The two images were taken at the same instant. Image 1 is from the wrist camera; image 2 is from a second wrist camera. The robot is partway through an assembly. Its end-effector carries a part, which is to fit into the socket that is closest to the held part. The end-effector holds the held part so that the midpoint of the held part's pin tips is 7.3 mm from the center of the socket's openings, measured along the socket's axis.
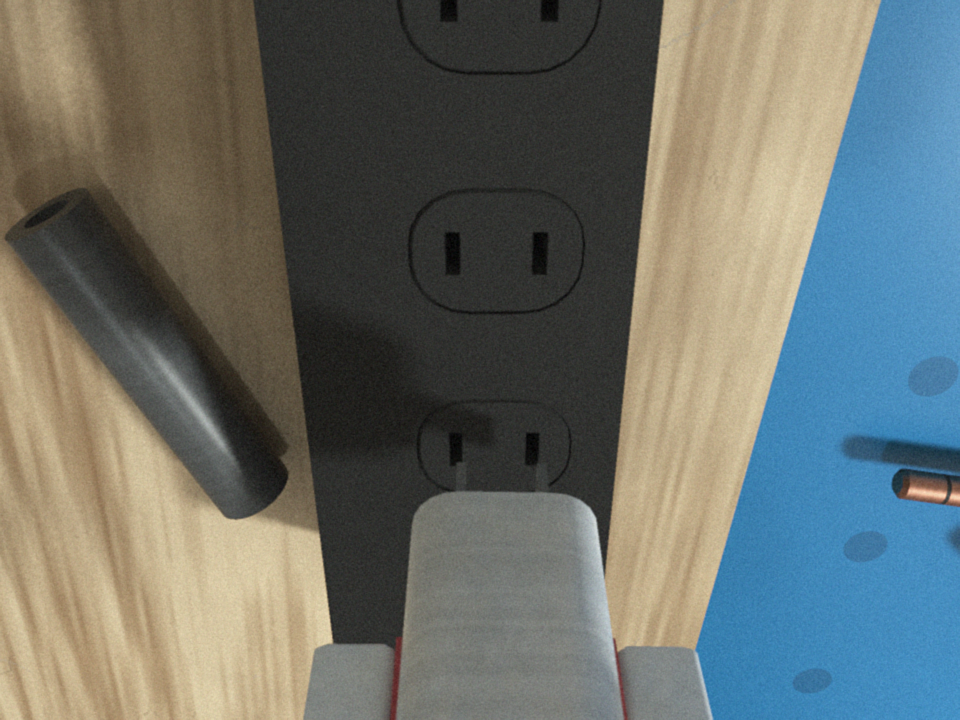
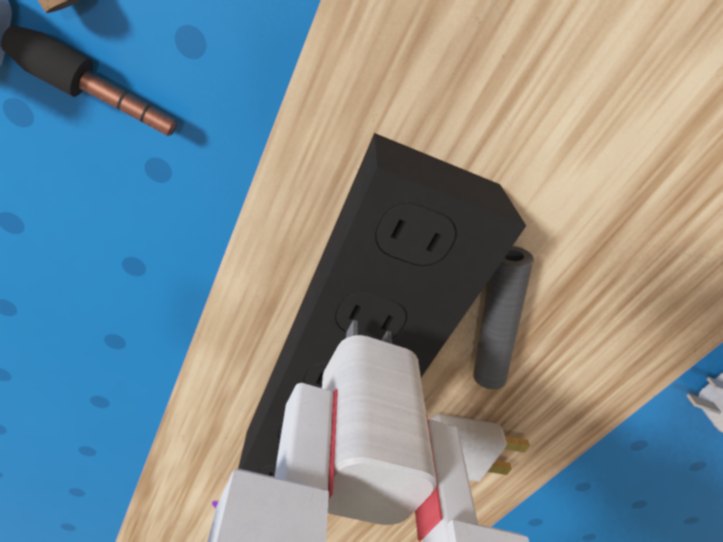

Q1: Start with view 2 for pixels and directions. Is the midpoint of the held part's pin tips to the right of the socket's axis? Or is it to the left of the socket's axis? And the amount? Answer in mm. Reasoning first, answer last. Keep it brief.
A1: Tip at [368, 331], socket at [371, 317]
Gap along the axis ≈ 7.3 mm
Pushed straight in, it lands at [368, 317]
Its miss has a component of 2.9 px to the left
Scale that way ≈ 2.77 px/mm
Offset = 2.9 / 2.77 = 1.0 mm
Answer: left, 1.0 mm

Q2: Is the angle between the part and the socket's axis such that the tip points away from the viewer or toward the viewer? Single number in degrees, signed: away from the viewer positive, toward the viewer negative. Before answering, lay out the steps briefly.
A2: If it were straight, the part would be seen about 42° from end-on
It's seen about 42° from end-on
Its rear end leans 42 - 42 = 0°
Answer: 0

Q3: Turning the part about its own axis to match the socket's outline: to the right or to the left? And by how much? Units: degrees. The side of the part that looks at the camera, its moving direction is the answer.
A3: left, 1°

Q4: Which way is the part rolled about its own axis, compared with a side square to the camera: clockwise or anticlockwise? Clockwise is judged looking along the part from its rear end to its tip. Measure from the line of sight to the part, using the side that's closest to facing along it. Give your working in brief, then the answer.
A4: Across its tip, its midline runs from [349, 325] to [387, 337]
Square to the camera, that would run from [348, 332] to [389, 330]
So it's rolled about 25° clockwise
Answer: clockwise

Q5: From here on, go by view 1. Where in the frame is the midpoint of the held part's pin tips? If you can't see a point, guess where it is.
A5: [500, 476]

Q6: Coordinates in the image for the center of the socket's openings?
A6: [493, 449]

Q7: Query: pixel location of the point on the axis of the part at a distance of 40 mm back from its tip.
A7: [506, 684]

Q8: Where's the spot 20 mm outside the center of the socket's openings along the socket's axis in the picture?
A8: [496, 534]

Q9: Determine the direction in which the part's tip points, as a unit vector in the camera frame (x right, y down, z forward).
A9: [0.00, -0.56, 0.83]

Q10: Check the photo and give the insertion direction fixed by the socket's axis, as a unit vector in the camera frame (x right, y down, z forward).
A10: [-0.01, -0.56, 0.83]

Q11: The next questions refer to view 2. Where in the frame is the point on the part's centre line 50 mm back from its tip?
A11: [373, 462]

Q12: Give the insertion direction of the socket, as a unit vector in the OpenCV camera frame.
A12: [-0.01, -0.56, 0.83]

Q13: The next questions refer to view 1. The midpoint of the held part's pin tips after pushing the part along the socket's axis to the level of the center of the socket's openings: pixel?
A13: [499, 447]

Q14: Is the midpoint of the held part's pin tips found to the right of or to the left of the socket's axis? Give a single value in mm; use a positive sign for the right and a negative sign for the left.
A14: 1.0

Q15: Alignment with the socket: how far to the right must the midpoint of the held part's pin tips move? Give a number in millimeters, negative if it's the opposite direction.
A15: -1.0

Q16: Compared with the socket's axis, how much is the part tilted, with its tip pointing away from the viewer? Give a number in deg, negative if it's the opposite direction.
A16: 0

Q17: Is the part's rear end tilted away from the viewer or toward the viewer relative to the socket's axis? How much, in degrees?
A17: 0°
